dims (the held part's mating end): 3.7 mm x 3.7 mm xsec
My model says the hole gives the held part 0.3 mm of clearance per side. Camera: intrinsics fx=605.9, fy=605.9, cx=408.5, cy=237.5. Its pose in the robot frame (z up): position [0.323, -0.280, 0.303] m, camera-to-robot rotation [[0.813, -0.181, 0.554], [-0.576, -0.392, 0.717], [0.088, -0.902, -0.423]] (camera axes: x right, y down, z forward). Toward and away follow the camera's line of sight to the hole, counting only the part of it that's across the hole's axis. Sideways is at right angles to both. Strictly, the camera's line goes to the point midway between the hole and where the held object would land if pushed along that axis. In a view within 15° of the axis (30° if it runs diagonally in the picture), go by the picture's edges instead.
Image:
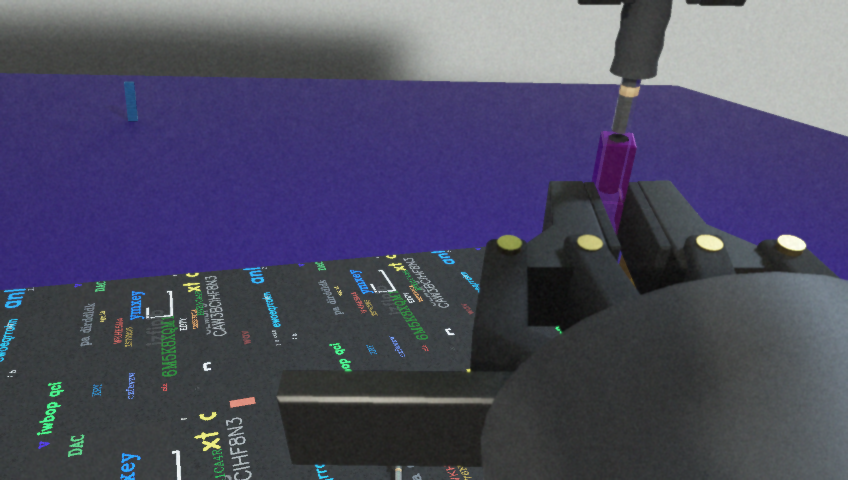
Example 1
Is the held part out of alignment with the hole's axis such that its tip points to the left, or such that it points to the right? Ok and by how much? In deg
0°

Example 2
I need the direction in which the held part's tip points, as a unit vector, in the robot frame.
[0.19, 0.10, -0.98]

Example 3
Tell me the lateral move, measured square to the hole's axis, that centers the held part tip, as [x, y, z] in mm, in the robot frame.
[0.1, 0.1, 0.0]
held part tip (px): (620,130)
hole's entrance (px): (618,138)
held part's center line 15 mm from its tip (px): (635,62)
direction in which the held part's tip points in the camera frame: [0.01, 0.81, 0.59]
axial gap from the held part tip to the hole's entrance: 2 mm
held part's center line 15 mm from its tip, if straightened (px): (634,62)
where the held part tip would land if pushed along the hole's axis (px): (618,138)
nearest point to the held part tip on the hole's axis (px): (620,130)
